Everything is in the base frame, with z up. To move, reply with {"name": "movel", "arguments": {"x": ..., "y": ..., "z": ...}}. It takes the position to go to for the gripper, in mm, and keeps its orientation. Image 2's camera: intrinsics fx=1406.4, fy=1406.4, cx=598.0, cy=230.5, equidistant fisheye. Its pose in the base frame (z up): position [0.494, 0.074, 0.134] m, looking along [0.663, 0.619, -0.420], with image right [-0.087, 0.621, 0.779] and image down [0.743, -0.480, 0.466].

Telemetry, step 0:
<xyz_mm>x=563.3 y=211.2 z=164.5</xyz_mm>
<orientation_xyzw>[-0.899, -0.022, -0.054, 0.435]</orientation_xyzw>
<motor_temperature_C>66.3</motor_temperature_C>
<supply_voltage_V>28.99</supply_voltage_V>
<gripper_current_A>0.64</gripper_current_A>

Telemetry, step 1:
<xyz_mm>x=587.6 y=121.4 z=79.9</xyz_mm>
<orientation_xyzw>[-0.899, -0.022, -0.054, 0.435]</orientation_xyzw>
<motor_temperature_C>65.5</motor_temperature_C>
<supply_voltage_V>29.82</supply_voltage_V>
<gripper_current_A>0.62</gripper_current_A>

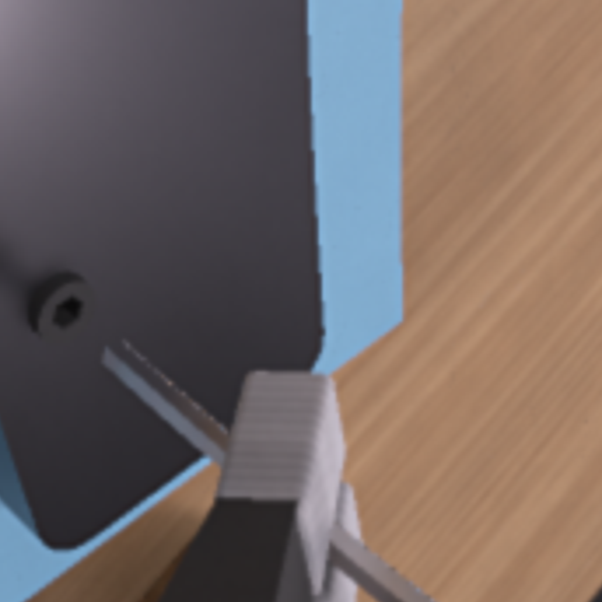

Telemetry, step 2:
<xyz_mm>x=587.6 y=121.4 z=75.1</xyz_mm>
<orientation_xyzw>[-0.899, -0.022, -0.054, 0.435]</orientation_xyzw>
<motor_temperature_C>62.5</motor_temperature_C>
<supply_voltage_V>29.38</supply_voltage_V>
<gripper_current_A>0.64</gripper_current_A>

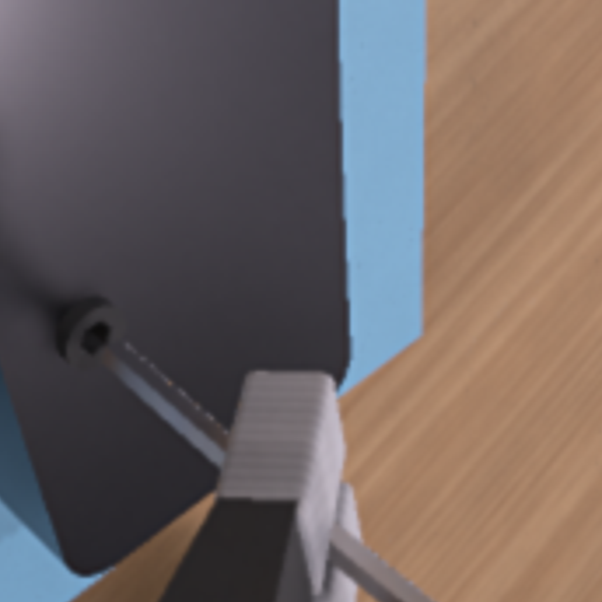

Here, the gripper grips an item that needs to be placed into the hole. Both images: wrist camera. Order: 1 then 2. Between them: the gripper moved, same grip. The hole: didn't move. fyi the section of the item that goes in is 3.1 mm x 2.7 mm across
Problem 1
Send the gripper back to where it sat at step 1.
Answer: {"name": "movel", "arguments": {"x": 587.6, "y": 121.4, "z": 79.9}}
